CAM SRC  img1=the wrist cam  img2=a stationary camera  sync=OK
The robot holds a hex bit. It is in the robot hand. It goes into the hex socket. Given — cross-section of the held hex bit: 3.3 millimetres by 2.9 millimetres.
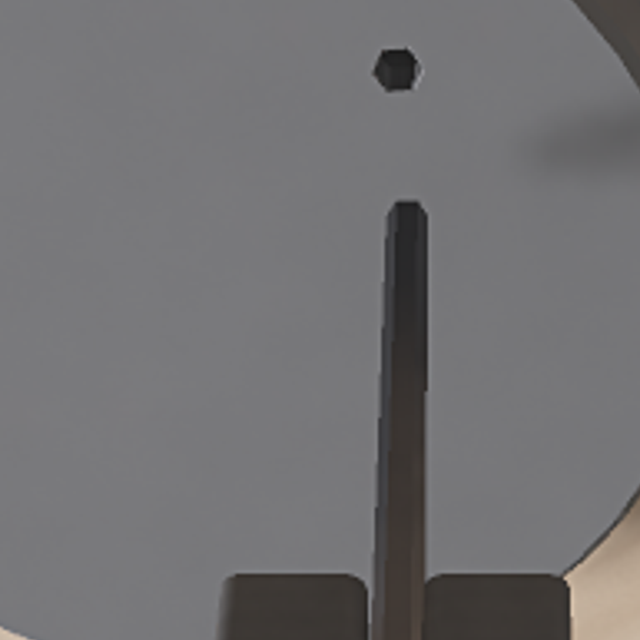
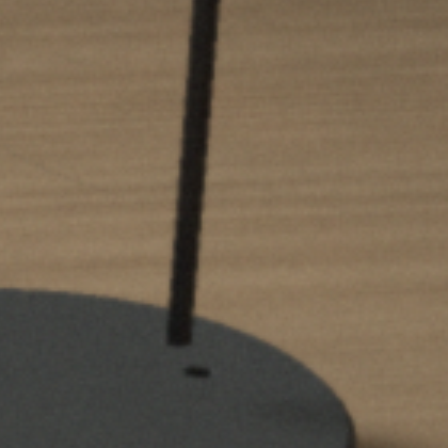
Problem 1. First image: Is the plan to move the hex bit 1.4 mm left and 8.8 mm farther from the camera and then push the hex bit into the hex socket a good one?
Not yet. That move goes the wrong way. Roll the hex bit 6° counterclockwise, as seen from its tail end. Shift the hex bit 1.4 mm left and 8.8 mm closer to the camera. Then guide it straight in.
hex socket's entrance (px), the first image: (398, 70)
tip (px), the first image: (407, 215)
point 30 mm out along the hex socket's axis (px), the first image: (385, 271)
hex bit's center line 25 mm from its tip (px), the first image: (403, 385)
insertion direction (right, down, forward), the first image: [0.00, -0.67, 0.75]
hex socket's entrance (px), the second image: (199, 371)
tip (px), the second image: (178, 343)
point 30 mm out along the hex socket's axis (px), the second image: (213, 135)
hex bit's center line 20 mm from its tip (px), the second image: (191, 180)
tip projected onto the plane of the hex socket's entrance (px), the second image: (175, 397)
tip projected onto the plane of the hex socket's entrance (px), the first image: (409, 171)
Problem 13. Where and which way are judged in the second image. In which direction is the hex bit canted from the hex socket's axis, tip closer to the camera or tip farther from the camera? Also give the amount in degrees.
1° closer
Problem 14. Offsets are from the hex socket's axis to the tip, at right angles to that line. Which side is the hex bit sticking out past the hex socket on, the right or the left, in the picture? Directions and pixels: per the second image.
left
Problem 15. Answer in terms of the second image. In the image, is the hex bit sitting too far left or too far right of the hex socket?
Left
